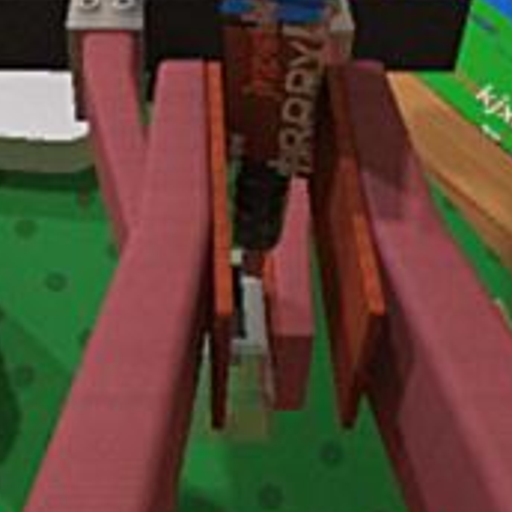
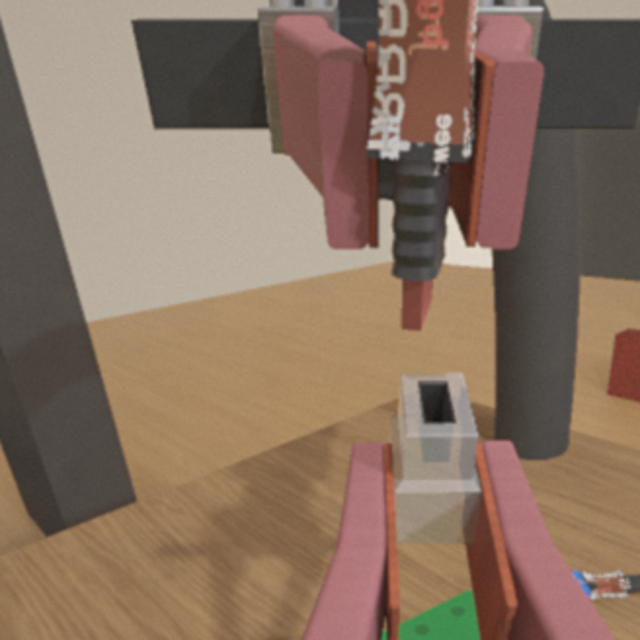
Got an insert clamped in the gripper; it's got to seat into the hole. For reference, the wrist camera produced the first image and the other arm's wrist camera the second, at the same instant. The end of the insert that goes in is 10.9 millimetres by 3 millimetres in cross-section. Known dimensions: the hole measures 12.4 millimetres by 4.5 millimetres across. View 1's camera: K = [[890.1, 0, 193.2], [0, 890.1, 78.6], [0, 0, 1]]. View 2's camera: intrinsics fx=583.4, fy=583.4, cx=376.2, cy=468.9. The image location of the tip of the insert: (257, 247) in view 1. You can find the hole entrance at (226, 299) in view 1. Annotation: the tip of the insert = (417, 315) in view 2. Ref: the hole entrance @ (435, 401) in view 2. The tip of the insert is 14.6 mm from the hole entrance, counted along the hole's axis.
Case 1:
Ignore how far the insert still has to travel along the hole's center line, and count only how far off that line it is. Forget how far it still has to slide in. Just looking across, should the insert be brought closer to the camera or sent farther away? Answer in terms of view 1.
farther away
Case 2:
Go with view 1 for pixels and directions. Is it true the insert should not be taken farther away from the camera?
No
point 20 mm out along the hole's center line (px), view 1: (232, 214)
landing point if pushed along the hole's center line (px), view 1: (251, 307)
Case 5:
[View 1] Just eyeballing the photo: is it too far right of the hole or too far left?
It's too far right.
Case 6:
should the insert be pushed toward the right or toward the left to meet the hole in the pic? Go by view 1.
toward the left
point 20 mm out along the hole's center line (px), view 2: (444, 284)
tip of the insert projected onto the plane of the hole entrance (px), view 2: (413, 396)
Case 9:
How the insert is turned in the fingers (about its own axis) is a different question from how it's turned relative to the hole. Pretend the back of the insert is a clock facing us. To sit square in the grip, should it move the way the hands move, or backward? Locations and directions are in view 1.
It should move backward, 14°.
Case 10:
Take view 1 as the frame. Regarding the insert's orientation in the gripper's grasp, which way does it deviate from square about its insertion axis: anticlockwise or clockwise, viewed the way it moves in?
Clockwise
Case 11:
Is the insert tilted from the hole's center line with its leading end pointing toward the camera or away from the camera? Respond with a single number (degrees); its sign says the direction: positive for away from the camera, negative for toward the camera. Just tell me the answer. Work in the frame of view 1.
0
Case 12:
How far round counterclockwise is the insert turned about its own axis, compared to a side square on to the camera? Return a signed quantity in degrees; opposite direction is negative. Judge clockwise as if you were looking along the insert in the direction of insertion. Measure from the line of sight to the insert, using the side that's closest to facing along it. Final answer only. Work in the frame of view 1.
-5
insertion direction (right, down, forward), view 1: [-0.01, 0.75, 0.67]
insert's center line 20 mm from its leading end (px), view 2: (423, 172)
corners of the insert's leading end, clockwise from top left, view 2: (413, 301), (431, 303), (420, 331), (401, 329)
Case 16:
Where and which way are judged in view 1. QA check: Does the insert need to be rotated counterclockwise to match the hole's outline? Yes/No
Yes
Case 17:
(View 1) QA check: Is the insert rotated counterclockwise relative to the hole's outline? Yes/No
No
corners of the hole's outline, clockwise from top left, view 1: (210, 266), (239, 266), (243, 336), (212, 336)
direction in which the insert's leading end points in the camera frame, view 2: [0.00, 0.77, 0.63]
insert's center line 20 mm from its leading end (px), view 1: (267, 147)
